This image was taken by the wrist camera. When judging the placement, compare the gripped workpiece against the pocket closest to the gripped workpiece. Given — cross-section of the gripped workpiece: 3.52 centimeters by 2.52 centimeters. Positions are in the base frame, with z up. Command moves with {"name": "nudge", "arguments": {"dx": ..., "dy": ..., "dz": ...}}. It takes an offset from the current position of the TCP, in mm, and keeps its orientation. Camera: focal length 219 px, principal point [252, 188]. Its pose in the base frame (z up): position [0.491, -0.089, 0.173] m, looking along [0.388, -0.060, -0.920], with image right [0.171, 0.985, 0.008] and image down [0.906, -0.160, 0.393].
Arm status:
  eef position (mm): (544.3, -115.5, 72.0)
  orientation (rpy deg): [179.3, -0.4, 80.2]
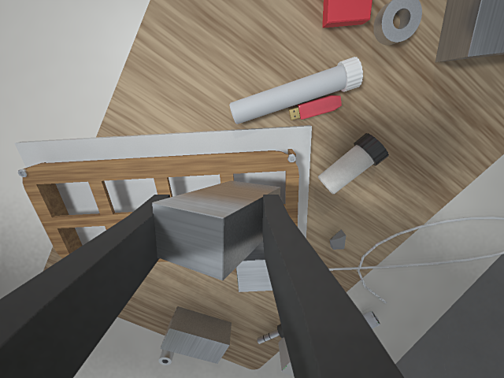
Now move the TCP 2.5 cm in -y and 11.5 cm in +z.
{"name": "nudge", "arguments": {"dx": 0.0, "dy": -25.0, "dz": 115.0}}
